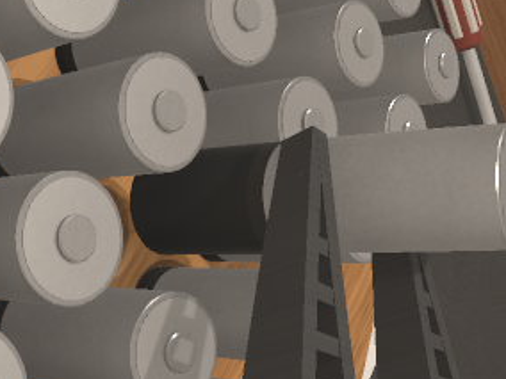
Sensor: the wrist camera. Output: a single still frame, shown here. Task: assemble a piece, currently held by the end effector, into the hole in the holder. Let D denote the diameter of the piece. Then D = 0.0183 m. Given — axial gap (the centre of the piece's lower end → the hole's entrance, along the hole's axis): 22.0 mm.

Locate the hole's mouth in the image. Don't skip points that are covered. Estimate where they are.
(98, 229)

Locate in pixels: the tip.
(162, 203)

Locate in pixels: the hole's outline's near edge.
(60, 231)

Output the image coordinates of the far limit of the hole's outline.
(133, 227)

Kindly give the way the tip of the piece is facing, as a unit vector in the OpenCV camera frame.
[-0.93, 0.04, 0.37]

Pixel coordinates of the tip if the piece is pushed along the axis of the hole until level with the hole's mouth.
(89, 207)

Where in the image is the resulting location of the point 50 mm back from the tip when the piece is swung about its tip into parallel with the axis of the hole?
(401, 193)

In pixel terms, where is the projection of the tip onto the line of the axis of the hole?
(171, 228)

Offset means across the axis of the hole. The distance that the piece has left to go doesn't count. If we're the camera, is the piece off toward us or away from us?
toward us

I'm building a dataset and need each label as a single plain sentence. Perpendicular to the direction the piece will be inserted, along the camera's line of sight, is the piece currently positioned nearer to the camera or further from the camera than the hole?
It is positioned nearer to the camera.

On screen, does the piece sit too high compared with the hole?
Yes

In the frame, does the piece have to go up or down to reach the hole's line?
It has to go down in the frame.

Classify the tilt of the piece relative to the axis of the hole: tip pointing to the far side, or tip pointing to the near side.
near side

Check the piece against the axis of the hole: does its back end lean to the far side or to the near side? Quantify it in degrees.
far side, 7.2 degrees
